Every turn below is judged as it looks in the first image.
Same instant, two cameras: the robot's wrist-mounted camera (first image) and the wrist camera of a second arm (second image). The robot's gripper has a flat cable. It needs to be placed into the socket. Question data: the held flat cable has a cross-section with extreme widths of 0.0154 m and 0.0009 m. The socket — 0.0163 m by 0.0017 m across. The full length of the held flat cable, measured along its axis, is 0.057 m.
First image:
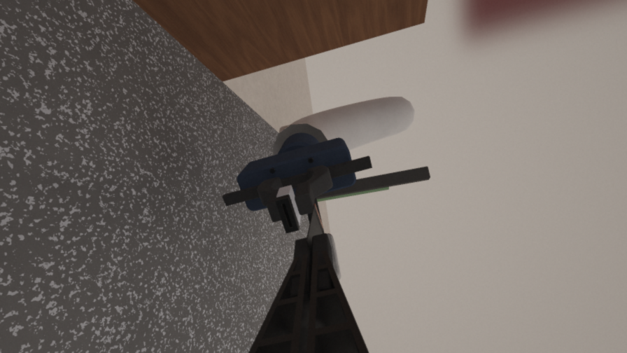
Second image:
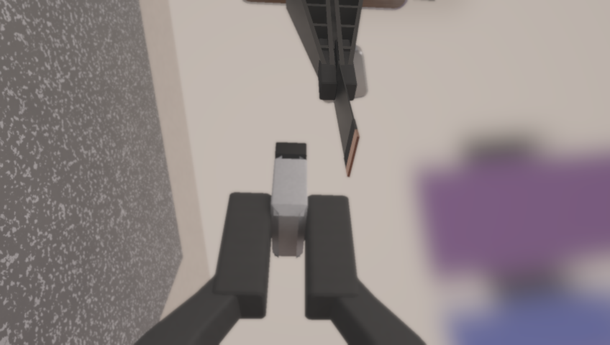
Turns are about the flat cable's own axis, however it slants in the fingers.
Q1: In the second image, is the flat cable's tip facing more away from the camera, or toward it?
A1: Toward
